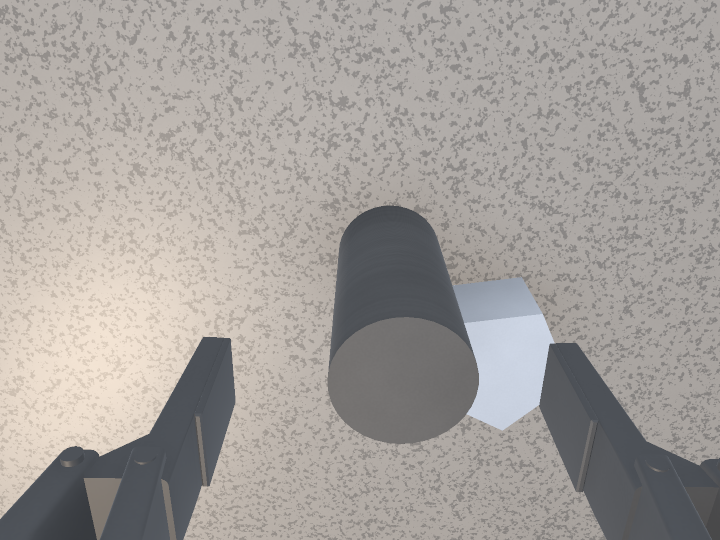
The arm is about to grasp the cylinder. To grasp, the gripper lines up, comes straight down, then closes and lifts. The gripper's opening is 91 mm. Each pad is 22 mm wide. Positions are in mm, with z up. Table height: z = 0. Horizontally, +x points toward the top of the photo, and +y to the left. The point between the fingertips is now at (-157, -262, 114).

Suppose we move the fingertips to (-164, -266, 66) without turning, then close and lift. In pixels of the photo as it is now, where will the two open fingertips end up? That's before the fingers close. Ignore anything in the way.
(271, 314) and (517, 318)

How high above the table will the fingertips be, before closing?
66 mm

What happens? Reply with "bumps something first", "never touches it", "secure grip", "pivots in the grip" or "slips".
secure grip
